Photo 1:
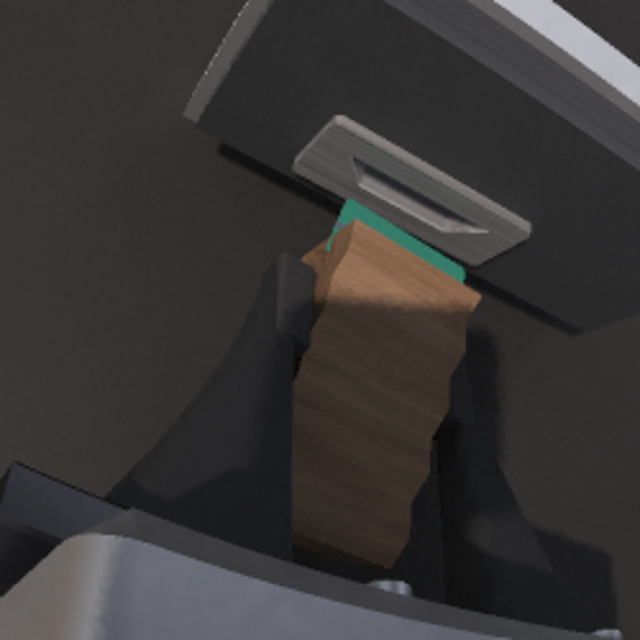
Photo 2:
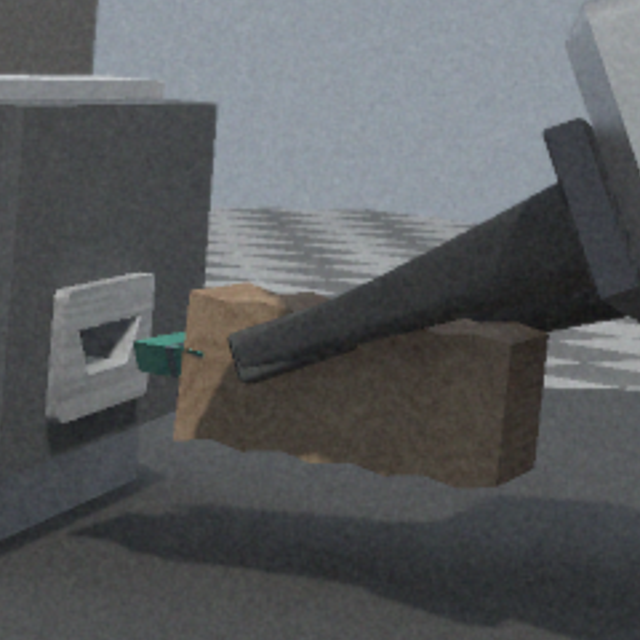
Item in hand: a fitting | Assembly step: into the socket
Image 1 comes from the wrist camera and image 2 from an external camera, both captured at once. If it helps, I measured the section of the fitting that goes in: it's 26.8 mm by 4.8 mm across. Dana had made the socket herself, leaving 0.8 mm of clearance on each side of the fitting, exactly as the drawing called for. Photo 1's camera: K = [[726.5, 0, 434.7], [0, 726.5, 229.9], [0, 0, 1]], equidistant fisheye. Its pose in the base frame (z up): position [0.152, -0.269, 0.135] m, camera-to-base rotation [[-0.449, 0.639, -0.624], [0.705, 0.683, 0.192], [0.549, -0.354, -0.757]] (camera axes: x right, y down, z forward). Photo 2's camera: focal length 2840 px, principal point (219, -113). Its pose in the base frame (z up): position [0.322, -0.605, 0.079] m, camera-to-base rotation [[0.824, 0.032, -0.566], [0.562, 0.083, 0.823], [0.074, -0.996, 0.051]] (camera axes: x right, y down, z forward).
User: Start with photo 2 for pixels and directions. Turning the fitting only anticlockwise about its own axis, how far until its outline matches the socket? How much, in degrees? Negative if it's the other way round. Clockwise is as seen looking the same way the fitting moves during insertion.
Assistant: 0.5
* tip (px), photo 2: (160, 350)
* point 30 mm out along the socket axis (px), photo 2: (299, 365)
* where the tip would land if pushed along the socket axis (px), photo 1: (411, 202)
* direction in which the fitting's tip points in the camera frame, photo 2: [-0.94, -0.09, 0.34]
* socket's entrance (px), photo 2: (109, 345)
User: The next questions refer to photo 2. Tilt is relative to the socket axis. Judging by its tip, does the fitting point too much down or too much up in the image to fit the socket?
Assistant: up
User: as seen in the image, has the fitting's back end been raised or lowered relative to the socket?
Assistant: it's been lowered.
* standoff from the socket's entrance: 8.1 mm
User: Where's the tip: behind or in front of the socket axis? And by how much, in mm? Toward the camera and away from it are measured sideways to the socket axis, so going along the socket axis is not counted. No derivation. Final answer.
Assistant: behind, 0.1 mm
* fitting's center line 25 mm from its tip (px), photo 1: (358, 359)
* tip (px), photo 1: (402, 238)
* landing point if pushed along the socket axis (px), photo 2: (109, 345)
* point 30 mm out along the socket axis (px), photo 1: (374, 345)
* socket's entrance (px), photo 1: (411, 202)
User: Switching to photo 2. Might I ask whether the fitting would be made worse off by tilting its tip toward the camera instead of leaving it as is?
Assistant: No
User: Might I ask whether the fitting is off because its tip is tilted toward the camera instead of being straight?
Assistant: No
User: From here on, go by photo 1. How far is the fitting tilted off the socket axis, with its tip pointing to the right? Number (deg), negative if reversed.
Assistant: 4.7
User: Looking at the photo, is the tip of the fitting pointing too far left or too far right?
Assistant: It's pointing too far right.
